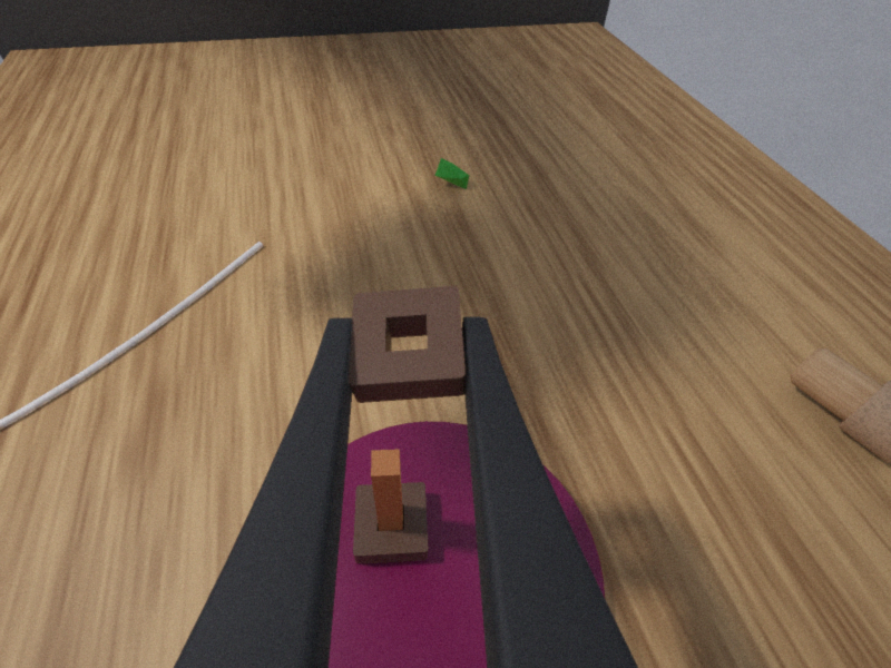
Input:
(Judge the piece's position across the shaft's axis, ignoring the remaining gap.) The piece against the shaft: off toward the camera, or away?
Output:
away
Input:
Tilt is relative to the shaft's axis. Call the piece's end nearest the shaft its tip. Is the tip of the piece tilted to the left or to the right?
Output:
The tip is tilted to the right.
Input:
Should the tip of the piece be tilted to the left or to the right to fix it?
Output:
The tip should be tilted to the left.
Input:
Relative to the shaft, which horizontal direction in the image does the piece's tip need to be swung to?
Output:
Left
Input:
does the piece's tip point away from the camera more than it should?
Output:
yes
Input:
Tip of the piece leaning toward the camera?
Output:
No
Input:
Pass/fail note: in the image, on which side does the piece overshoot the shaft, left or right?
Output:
Right
